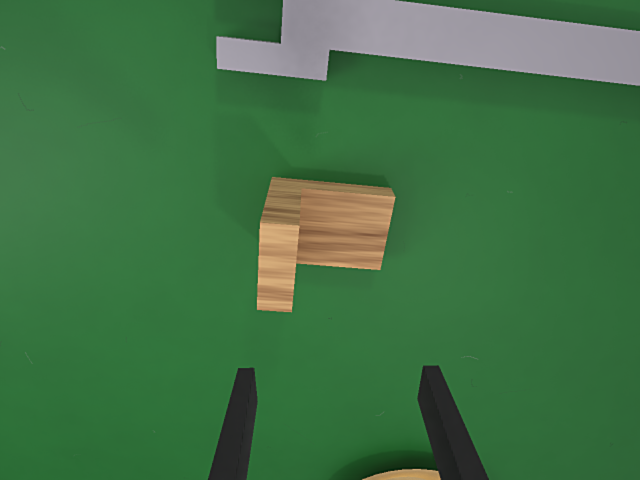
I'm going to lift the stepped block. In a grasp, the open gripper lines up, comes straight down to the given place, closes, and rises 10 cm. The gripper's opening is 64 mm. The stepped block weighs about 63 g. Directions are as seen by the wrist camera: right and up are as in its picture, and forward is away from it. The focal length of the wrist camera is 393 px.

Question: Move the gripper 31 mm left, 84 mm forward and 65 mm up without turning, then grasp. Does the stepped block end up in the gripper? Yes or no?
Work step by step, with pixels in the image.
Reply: Open fingertips: (227, 226) and (333, 225)
Their height above the table: 17 mm
Way in: clear.
The fingers overlap it by 48 mm from their tips.
Width at the pads: 19 mm
Once gripped, the pads press on it head-on.
Weight: about 63 g
Center of mass: (307, 233), 15 mm horizontally from the middle of where it's gripped
The pads can hold that.
Answer: Yes
